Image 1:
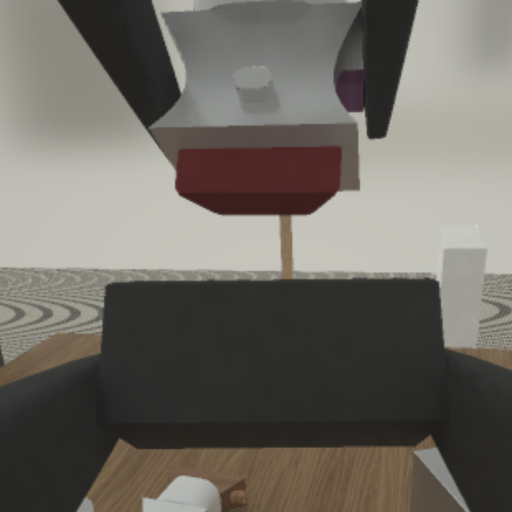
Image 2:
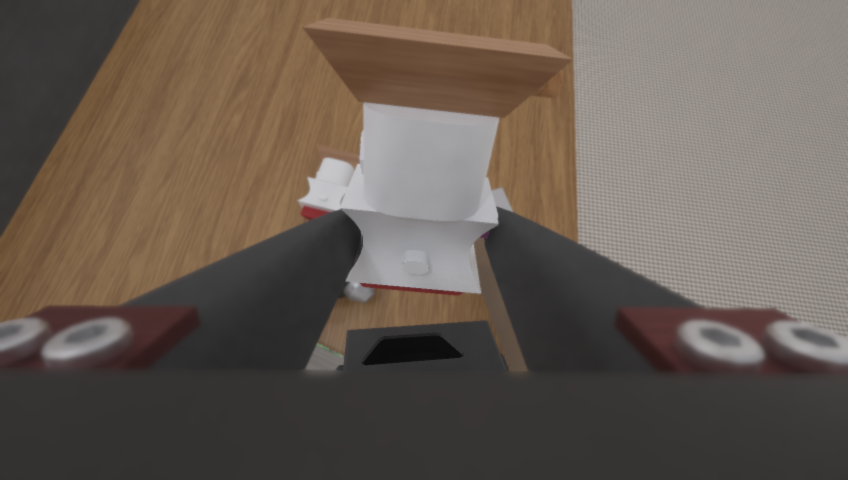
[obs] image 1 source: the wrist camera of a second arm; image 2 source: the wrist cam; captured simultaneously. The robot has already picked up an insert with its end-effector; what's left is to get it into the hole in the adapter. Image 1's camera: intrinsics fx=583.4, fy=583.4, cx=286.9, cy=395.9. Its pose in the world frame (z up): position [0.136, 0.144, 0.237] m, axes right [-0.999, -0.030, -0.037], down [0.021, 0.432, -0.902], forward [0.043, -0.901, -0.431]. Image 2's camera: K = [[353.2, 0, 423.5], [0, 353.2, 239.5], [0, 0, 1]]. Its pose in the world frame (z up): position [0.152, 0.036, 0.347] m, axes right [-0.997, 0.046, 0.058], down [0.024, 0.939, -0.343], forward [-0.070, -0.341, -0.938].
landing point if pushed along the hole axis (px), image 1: (259, 319)
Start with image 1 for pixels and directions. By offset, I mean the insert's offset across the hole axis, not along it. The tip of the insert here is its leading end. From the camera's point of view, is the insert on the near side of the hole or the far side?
The far side.
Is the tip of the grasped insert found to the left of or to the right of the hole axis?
right
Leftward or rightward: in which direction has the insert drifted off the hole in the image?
Rightward
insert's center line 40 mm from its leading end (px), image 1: (271, 45)
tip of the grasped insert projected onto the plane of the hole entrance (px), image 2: (412, 335)
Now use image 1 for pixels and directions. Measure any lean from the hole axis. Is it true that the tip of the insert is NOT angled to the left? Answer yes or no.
no
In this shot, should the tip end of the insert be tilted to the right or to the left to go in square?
It should be tilted to the right.
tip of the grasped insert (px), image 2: (412, 280)
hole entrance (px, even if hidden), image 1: (255, 308)
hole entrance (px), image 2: (412, 347)
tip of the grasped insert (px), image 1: (259, 204)
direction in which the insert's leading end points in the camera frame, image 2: [-0.10, 0.80, 0.59]
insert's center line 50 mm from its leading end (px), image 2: (426, 152)
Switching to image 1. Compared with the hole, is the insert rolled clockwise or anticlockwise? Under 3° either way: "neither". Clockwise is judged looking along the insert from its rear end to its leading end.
clockwise
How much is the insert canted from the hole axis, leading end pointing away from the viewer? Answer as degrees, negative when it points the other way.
+7
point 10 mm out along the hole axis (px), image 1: (255, 264)
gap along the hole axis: 28.1 mm
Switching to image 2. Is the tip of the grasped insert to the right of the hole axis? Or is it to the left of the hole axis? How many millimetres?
0.0 mm
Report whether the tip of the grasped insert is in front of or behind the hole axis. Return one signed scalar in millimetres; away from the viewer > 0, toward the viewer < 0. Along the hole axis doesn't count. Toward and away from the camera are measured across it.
+6.1
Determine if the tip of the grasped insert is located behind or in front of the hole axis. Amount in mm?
behind, 6.1 mm
